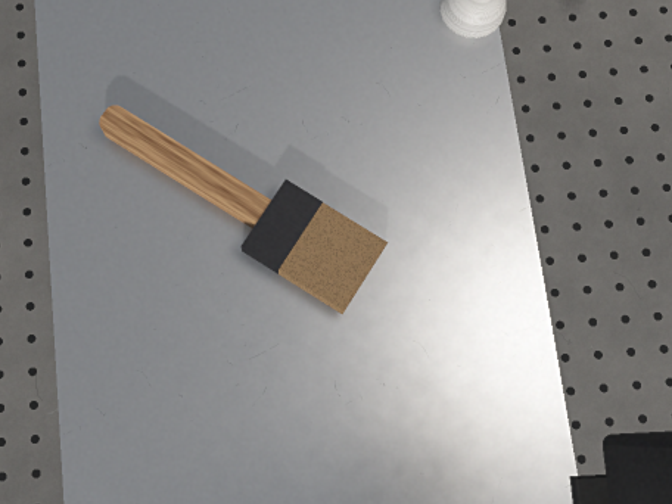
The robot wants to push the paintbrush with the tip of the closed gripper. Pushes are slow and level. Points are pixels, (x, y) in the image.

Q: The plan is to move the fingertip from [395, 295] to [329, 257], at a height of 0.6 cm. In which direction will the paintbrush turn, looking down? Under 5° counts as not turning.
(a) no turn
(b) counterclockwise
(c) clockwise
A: a
